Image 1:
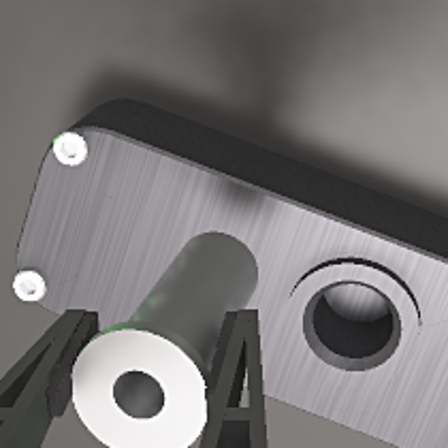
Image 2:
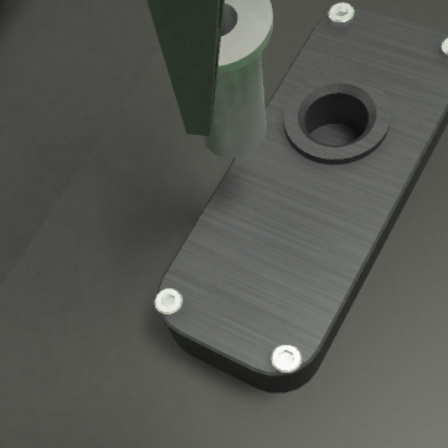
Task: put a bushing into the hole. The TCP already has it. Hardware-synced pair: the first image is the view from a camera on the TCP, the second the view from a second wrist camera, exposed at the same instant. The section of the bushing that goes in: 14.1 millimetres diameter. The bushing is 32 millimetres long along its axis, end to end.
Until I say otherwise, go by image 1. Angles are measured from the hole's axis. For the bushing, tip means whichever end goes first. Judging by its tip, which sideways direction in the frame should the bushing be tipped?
Left
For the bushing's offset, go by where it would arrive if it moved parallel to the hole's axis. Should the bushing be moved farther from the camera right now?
Yes
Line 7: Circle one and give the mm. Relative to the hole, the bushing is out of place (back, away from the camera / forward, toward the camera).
Forward, toward the camera, 13 mm
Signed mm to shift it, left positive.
-26 mm
